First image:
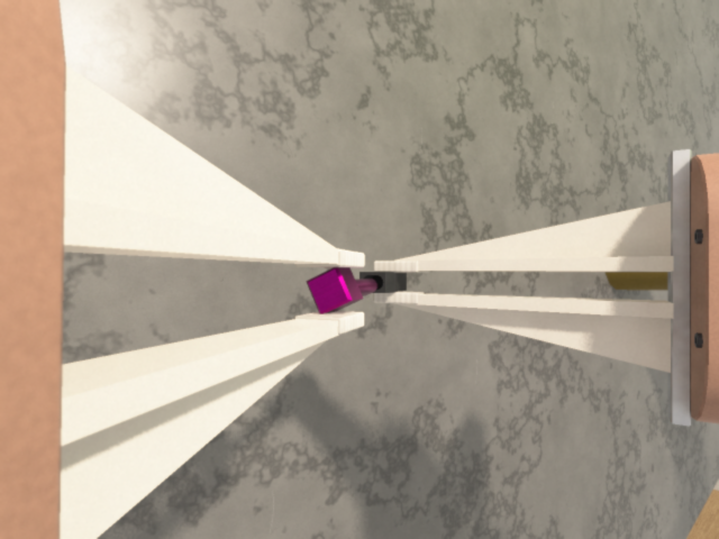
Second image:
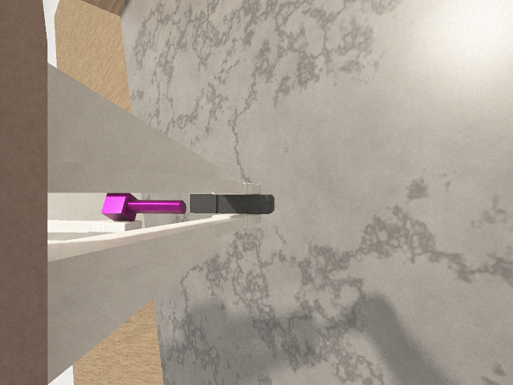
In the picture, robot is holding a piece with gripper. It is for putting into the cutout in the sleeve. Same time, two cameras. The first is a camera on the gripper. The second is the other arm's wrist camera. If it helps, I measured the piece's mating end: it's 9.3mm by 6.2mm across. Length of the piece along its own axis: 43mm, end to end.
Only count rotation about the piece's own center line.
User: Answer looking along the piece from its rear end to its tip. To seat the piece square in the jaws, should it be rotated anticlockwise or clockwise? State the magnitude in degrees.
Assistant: Clockwise, 25.2 degrees
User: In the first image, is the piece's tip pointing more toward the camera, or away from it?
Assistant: Away
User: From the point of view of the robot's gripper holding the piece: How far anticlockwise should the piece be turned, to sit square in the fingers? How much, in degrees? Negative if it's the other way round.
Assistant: -25.2
